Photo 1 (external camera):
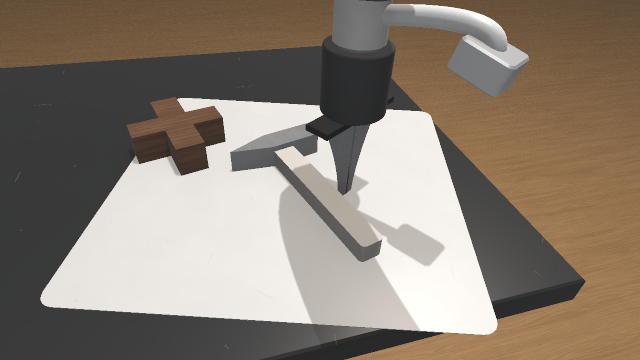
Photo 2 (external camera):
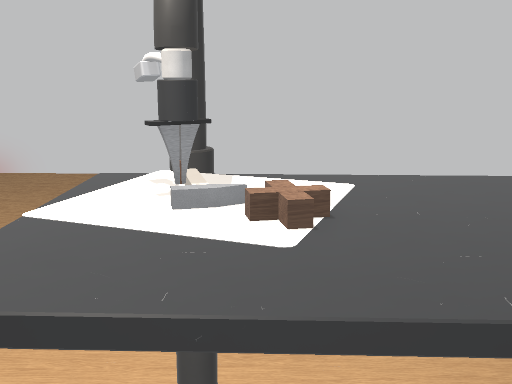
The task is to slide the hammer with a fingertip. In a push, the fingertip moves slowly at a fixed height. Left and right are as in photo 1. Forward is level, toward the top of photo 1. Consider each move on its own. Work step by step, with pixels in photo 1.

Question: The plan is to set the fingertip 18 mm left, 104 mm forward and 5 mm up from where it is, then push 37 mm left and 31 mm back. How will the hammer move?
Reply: Center of mass: [284, 151]
Path: [324, 131] to [291, 145]
Looking along the push, its line passes 2 mm right of the center of mass.
That leaves almost no lever to turn it.
Answer: It slides along with almost no turn.

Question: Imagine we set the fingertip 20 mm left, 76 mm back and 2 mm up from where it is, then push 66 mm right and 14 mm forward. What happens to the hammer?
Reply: Center of mass: [284, 151]
Path: [324, 249] to [400, 239]
Looking along the push, its line passes 147 mm right of the center of mass.
Pushing on the right turns it counterclockwise.
Answer: It slides, and turns counterclockwise by about 15° (seen from above).

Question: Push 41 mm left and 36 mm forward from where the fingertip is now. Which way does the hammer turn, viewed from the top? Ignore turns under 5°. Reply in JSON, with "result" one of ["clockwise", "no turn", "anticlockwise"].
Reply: Center of mass: [284, 151]
Path: [344, 192] to [303, 169]
Looking along the push, its line passes 7 mm left of the center of mass.
Pushing on the left turns it clockwise.
Answer: {"result": "clockwise"}

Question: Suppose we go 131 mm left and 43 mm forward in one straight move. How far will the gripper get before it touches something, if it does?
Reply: Path of the gripper's tip: [344, 192] to [219, 162]
Height above the table: 10 mm to 10 mm
After 3 mm, a finger hits the hammer at [334, 188].
Answer: About 3 mm

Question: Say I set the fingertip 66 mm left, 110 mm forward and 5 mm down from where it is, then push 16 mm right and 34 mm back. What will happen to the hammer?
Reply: Center of mass: [284, 151]
Path: [284, 135] to [296, 151]
Looking along the push, its line passes 16 mm left of the center of mass.
Pushing on the left turns it clockwise.
Answer: It slides, and turns clockwise by about 15° (seen from above).

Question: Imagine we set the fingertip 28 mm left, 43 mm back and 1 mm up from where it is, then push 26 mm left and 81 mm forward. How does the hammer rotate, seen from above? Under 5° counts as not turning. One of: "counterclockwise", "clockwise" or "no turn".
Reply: Center of mass: [284, 151]
Path: [315, 222] to [291, 167]
The line of the push goes through the center of mass.
The fingertip meets that side 76° from head-on, so it slides along it, and the force ends up right of the center of mass.
That turns it counterclockwise.
Answer: counterclockwise
